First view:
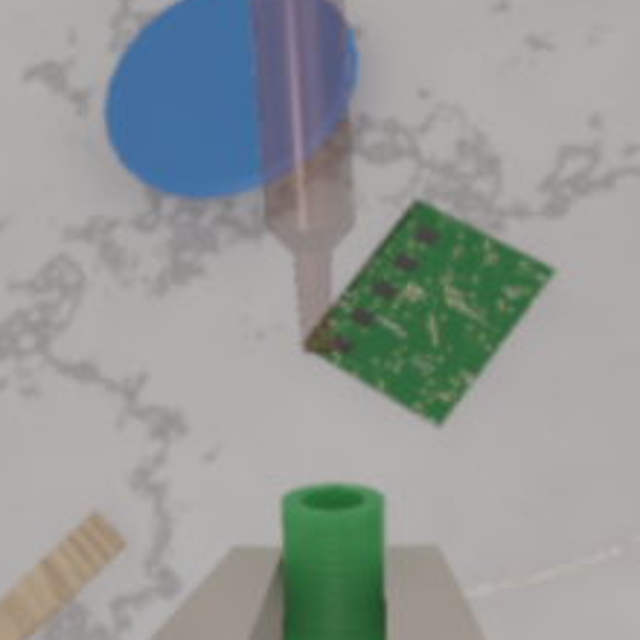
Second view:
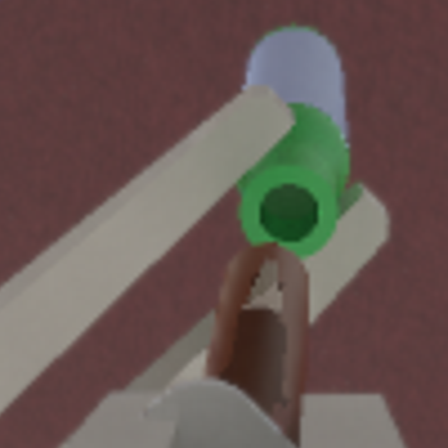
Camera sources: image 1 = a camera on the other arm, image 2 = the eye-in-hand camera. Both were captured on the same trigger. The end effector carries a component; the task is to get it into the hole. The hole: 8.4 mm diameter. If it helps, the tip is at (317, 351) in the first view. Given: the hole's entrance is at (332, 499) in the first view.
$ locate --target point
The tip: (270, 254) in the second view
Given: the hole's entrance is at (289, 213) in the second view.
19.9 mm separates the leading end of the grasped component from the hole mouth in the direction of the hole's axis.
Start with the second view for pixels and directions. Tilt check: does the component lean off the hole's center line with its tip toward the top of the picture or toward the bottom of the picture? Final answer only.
down
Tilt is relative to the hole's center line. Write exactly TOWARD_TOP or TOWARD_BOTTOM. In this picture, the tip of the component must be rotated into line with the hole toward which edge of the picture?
TOWARD_TOP
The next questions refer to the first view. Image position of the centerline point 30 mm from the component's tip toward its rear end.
(302, 89)
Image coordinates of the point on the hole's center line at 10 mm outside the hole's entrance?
(331, 425)
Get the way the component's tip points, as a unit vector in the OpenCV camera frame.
[0.03, 0.93, 0.35]
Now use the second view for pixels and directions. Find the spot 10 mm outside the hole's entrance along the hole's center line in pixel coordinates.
(288, 232)
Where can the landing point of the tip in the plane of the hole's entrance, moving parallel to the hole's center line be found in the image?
(273, 214)
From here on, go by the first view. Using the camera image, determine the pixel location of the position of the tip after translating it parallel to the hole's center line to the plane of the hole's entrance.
(321, 503)
